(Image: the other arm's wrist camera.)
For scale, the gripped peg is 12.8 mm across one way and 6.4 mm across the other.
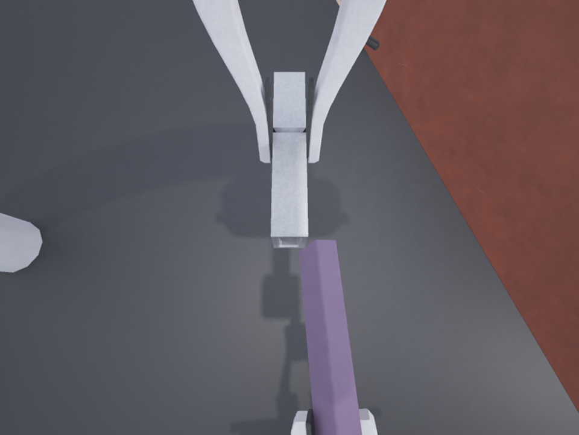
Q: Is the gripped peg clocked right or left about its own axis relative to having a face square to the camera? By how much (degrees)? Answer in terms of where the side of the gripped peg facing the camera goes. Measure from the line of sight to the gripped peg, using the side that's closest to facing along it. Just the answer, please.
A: right, 26°
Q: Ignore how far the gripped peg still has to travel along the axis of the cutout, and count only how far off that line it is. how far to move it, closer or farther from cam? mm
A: farther, 9 mm
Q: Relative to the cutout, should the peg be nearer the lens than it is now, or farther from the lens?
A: Farther
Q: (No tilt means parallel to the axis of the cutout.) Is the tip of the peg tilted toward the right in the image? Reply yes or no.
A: no
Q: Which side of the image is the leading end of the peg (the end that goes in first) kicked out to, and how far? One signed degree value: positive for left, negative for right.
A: 4°
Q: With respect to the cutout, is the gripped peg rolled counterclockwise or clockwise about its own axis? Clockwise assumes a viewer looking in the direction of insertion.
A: clockwise
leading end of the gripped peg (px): x=316, y=246
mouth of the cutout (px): x=289, y=242
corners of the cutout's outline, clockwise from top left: x=278, y=238, x=300, y=238, x=299, y=246, x=279, y=246
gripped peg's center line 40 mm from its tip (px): x=334, y=411
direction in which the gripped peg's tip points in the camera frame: [-0.07, -0.93, 0.35]
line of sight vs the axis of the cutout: 78°
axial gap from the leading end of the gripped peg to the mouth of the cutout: 3 mm
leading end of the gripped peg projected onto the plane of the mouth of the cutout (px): x=316, y=235
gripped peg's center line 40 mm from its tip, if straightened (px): x=321, y=408
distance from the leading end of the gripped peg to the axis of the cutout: 12 mm
